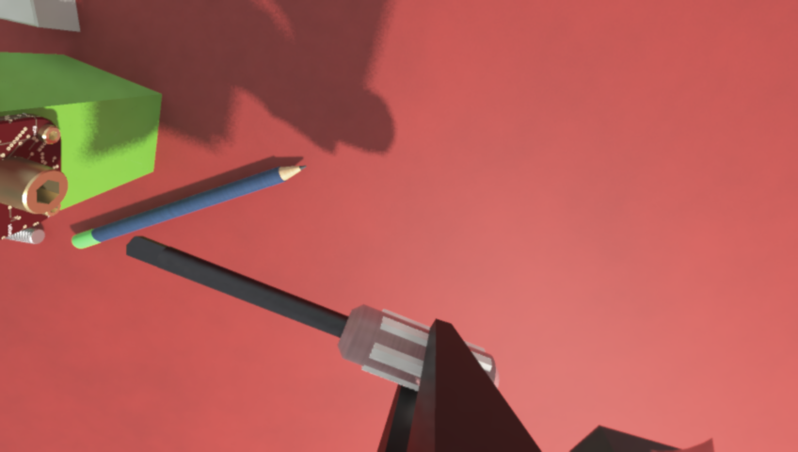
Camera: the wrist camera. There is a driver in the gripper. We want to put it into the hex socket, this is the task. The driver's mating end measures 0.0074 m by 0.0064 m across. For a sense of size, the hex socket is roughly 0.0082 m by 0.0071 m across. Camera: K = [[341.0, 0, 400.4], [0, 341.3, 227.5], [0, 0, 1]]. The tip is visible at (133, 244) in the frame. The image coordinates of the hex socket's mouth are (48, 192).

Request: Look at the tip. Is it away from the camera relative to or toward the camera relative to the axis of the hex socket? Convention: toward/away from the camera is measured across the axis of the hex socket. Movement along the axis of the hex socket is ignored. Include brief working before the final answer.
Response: Tip at (133, 244), hex socket at (48, 192)
Gap along the axis ≈ 24.6 mm
Pushed straight in, it lands at (47, 216)
Its miss has a component of 12.5 px away from the camera
Scale that way ≈ 2.68 px/mm
Offset = 12.5 / 2.68 = 4.7 mm
Final answer: Away

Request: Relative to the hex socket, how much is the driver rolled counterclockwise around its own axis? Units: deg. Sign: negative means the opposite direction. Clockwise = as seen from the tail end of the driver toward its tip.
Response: +3

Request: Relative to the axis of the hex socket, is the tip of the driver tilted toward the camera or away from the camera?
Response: Away

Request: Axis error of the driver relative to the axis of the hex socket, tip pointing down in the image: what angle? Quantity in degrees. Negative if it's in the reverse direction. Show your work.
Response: Tip at (133, 244)
50 mm back along its center line: (285, 304)
If it were straight, that would be at (290, 296)
The difference has a component of 8.7 px down in the image
At about 3.19 px/mm, that's 8.7 / 3.19 = 2.7 mm
Its tail end leans asin(2.7 / 50) = 3° that way, so its tip points up in the image
Final answer: -3
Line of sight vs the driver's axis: 60 degrees
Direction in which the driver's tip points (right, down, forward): [-0.92, -0.38, -0.07]
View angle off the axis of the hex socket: 55 degrees
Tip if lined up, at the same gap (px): (136, 222)
